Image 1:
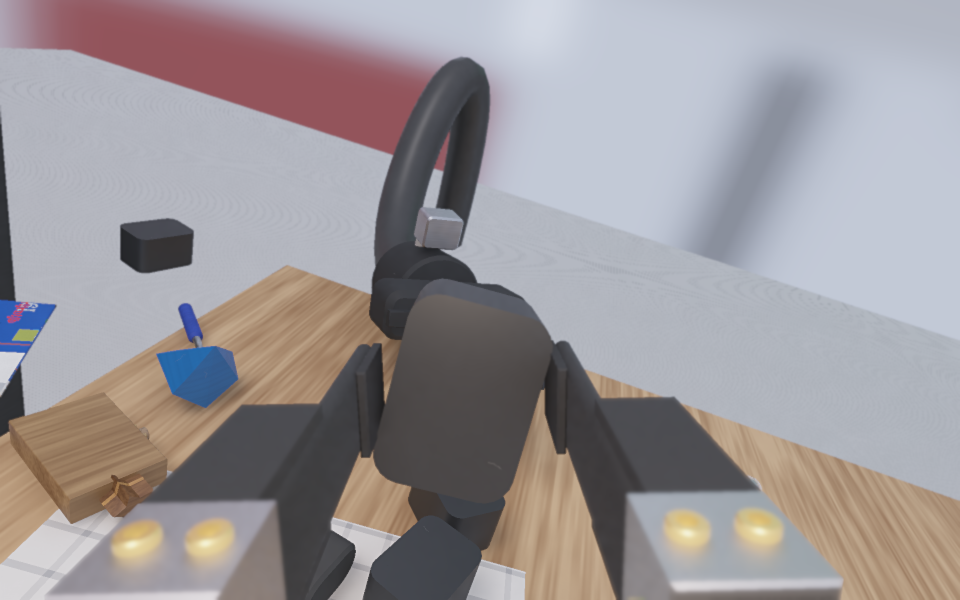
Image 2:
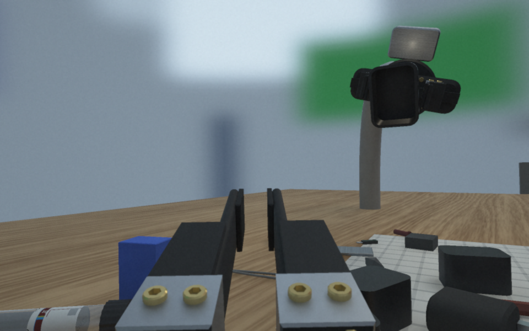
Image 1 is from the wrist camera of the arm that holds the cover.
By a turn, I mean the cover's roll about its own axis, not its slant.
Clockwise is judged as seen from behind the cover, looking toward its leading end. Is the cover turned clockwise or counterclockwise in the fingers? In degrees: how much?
16° clockwise
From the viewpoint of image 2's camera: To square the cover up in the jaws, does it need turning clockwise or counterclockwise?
Clockwise
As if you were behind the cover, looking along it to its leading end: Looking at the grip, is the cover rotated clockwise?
Yes
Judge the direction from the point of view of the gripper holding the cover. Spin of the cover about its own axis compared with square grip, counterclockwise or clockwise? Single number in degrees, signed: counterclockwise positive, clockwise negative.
-16
